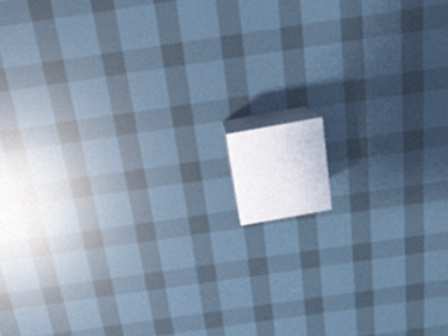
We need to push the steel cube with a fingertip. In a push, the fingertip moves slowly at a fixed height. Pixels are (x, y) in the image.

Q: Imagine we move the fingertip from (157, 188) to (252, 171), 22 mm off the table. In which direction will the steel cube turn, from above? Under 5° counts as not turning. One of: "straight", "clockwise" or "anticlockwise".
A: straight
